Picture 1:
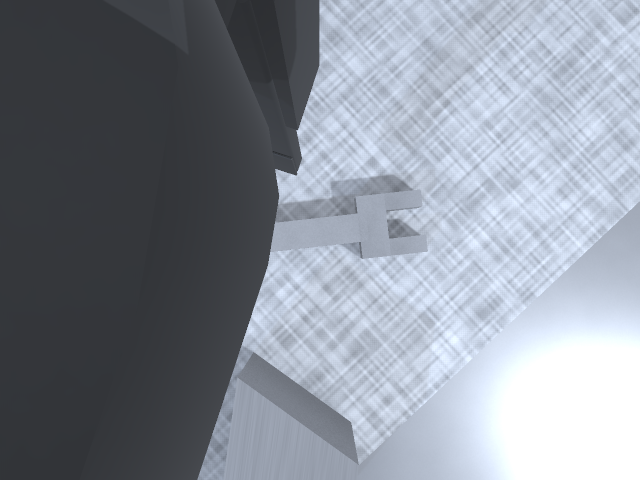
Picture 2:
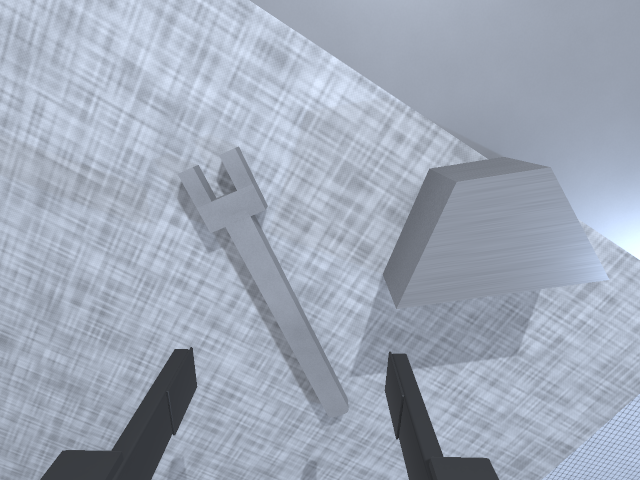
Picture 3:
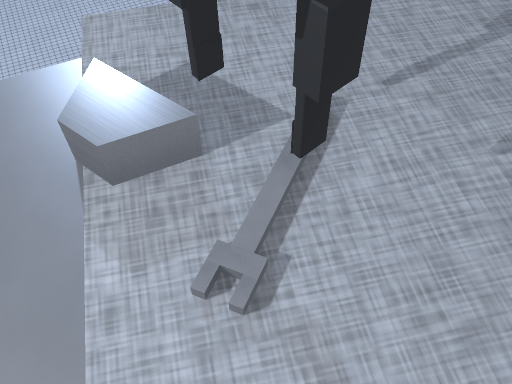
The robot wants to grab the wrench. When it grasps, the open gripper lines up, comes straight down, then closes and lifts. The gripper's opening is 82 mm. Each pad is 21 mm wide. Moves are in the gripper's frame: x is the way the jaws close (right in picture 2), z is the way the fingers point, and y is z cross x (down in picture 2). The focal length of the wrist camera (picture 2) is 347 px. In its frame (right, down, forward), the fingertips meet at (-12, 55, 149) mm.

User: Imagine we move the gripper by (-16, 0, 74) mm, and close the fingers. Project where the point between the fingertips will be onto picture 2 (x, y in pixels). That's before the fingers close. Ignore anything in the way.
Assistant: (274, 288)

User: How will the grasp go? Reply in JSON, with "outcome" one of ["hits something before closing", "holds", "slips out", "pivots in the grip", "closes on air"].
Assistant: {"outcome": "holds"}
